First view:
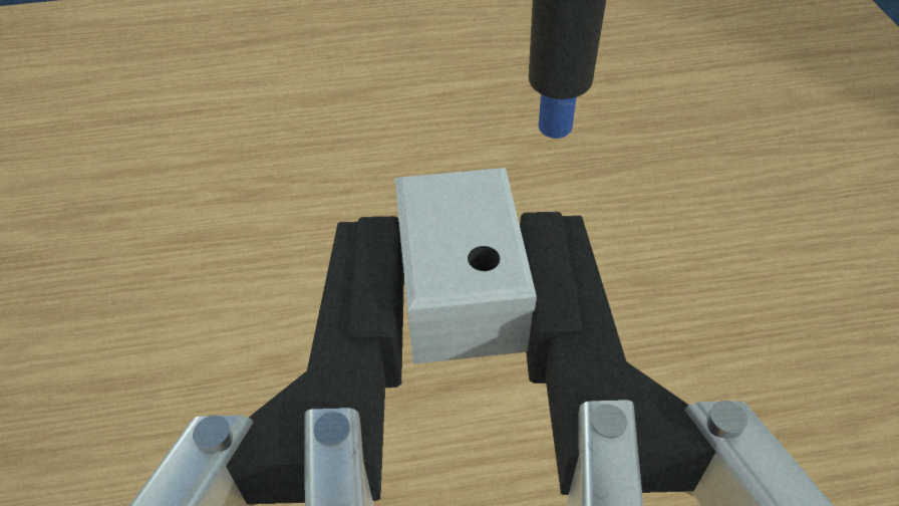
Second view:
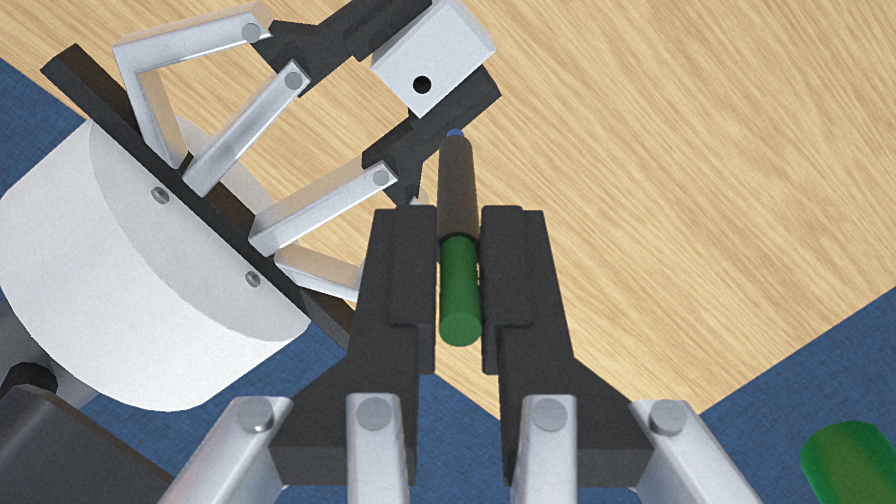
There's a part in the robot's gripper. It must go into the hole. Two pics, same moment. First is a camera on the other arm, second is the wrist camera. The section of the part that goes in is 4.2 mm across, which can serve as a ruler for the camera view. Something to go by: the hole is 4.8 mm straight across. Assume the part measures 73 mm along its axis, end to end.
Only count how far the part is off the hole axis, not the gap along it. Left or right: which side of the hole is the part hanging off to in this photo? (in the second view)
right
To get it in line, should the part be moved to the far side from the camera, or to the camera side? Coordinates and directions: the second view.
To the camera side, 5.6 mm.
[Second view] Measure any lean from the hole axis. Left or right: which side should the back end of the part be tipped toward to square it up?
Right
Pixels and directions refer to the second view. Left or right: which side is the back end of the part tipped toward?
Left
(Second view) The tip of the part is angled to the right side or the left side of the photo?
It is angled to the right side.
